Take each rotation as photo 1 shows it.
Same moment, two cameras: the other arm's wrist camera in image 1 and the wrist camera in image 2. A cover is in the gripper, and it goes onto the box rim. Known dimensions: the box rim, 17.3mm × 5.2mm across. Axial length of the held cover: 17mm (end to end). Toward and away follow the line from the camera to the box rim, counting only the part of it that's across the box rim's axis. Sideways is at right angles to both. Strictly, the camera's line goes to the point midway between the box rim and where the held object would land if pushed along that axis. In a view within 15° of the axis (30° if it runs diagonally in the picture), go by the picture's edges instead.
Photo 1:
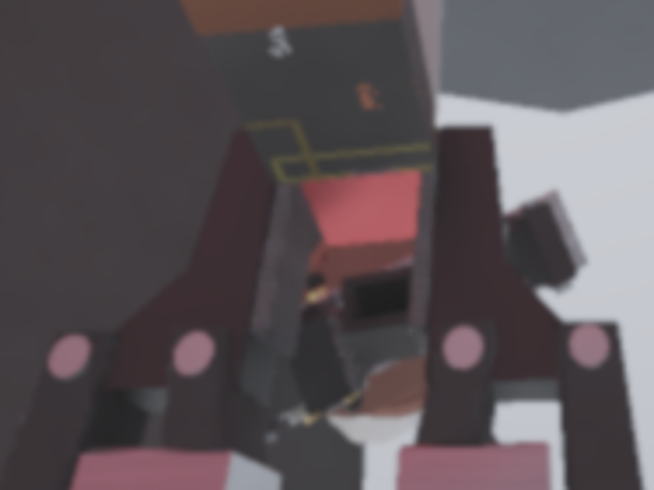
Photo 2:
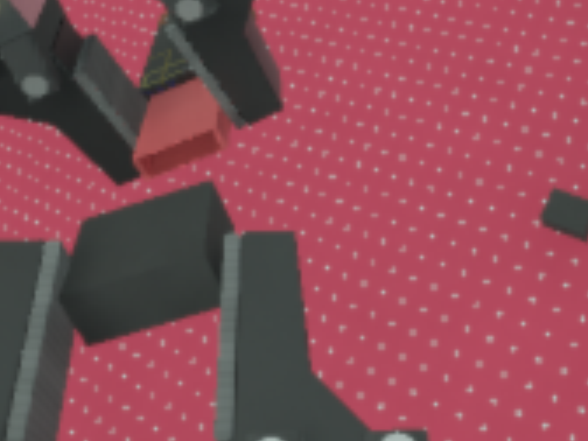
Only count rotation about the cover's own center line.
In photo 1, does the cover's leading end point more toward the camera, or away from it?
Toward

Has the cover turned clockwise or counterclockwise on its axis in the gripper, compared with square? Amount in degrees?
16.6° clockwise

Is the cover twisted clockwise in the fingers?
Yes

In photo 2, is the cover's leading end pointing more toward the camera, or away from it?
Away
